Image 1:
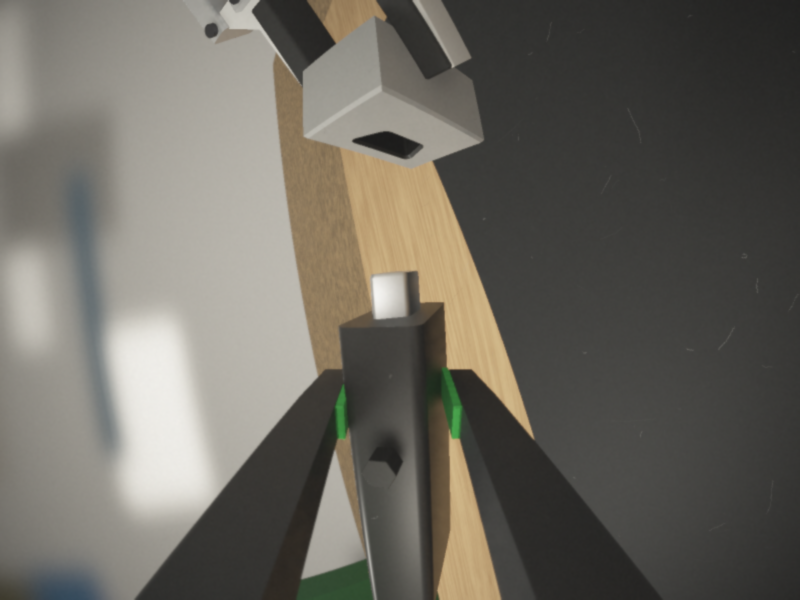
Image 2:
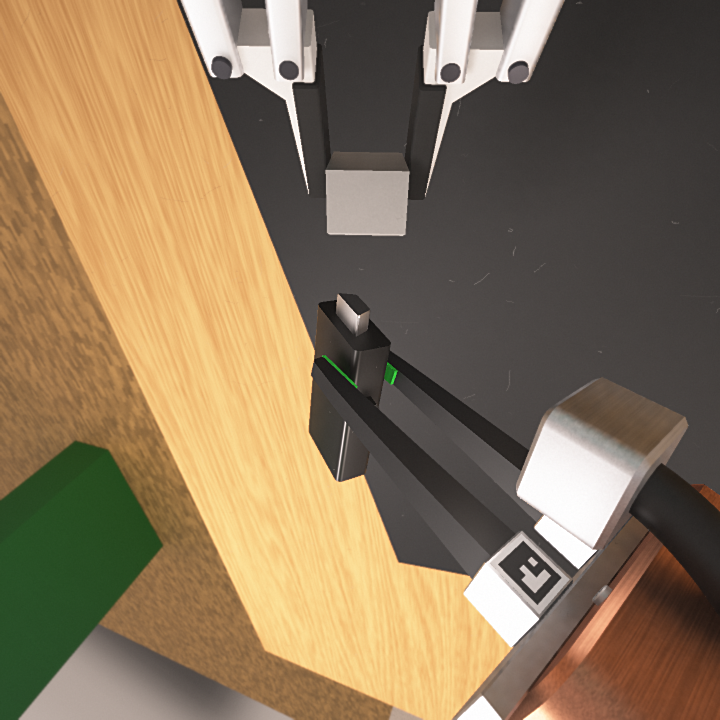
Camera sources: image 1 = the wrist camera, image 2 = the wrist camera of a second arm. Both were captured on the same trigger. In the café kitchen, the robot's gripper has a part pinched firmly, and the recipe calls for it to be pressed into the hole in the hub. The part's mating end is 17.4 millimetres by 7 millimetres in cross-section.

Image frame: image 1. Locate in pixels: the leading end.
(397, 271)
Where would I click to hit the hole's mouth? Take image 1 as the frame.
(393, 144)
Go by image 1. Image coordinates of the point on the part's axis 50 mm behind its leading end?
(410, 482)
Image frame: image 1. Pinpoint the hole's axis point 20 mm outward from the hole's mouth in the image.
(401, 227)
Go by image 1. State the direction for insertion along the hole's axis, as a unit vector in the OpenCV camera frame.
[-0.10, -0.99, 0.05]
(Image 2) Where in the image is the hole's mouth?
(356, 218)
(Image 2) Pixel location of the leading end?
(355, 302)
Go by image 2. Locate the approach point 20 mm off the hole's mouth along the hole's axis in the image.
(355, 274)
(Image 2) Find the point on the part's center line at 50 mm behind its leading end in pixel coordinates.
(342, 405)
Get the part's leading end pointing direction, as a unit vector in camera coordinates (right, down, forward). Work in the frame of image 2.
[0.12, -0.80, -0.58]
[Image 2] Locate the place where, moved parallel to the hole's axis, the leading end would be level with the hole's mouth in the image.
(356, 220)
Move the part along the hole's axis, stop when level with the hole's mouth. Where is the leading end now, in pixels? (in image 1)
(384, 141)
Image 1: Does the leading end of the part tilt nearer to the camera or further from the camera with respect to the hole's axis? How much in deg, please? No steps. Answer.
Nearer, 7°
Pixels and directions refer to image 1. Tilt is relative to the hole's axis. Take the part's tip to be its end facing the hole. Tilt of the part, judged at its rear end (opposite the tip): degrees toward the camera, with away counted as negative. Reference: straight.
-7°
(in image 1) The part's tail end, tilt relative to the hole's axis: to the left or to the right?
Left
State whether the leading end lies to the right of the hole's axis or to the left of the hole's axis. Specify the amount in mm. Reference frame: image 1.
Left, 1.8 mm
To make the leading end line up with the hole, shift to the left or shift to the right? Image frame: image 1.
Right
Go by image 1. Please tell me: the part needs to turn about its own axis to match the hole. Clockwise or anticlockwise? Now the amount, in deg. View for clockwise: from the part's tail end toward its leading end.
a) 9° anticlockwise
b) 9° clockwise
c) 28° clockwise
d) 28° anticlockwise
d
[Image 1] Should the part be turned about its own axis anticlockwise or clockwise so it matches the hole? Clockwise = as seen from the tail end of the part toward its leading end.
Anticlockwise
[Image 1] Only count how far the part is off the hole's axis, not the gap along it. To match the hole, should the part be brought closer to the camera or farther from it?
Farther
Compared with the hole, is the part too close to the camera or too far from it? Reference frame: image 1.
Too close
